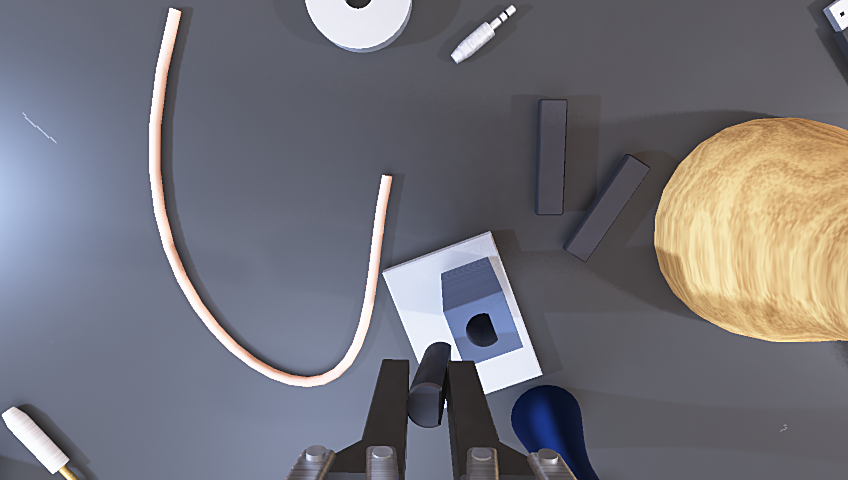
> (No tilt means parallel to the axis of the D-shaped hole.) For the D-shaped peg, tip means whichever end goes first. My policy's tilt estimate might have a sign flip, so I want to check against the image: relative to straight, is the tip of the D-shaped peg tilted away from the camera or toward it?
The tip is tilted away from the camera.
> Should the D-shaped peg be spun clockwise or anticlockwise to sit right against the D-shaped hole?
anticlockwise
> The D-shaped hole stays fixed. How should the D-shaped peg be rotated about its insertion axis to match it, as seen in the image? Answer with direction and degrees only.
counterclockwise 21.9 degrees
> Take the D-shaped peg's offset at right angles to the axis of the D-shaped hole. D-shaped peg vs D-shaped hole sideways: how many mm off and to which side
18 mm, left
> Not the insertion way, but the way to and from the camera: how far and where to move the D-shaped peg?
7 mm closer to the camera
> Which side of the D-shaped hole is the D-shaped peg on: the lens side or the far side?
the far side
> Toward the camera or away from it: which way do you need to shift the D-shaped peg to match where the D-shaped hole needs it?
Toward
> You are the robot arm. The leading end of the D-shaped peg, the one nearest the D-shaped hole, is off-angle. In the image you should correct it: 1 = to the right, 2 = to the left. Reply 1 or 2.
2
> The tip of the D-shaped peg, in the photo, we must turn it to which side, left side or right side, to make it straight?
left
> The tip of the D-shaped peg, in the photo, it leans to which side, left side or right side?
right
